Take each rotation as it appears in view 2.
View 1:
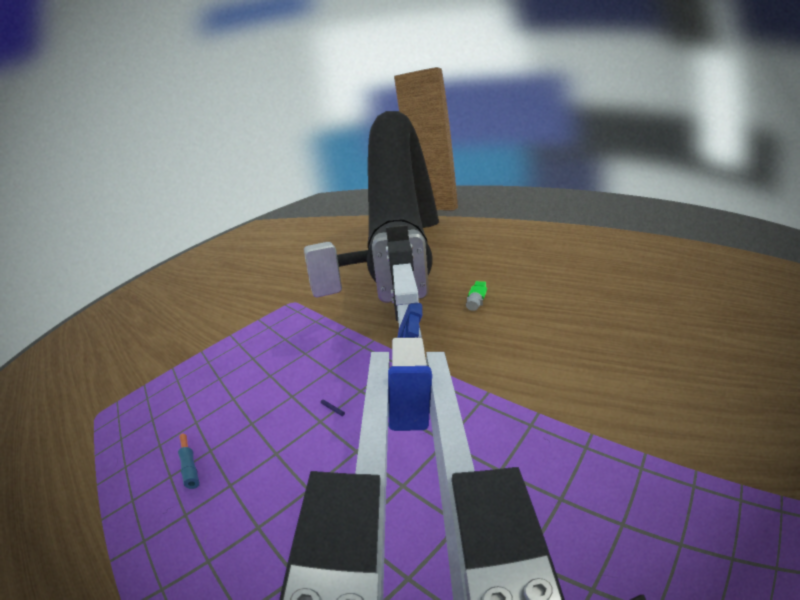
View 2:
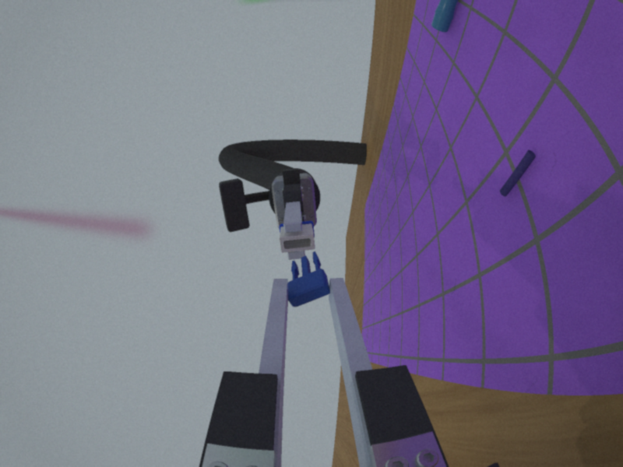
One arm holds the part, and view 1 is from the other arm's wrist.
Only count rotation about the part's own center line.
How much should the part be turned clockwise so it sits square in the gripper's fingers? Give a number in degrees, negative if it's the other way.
25
